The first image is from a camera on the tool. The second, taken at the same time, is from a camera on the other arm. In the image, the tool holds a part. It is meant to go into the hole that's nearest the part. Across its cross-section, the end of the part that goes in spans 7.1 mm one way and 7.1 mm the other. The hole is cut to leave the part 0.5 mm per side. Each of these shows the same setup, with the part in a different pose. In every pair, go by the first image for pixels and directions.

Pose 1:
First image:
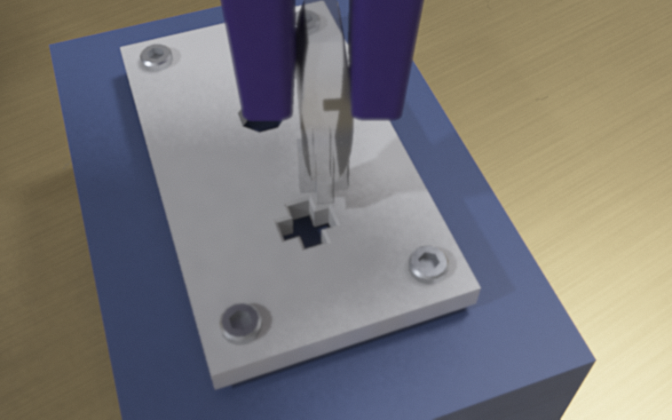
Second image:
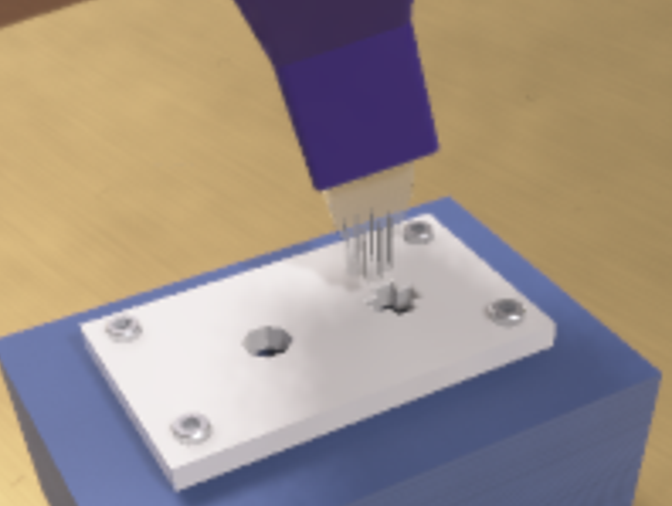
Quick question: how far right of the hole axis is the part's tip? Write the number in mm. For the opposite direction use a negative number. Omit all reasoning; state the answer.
3

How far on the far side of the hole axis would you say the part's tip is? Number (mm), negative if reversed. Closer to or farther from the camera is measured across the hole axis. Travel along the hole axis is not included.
4

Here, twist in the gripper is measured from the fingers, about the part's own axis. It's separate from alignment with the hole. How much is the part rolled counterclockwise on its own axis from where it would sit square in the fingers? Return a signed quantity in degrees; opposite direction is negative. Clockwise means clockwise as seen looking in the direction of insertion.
4.8
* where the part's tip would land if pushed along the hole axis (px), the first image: (323, 202)

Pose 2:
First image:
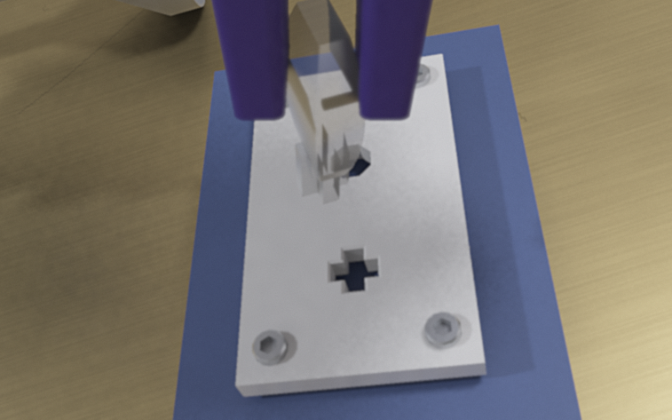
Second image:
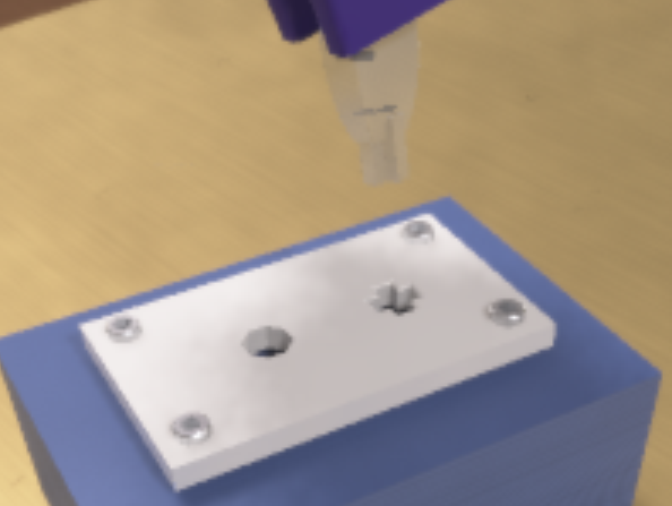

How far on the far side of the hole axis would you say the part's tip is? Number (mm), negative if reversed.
2

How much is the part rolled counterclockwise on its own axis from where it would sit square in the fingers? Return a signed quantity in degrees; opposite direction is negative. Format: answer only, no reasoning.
20.1
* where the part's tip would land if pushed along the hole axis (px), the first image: (351, 261)
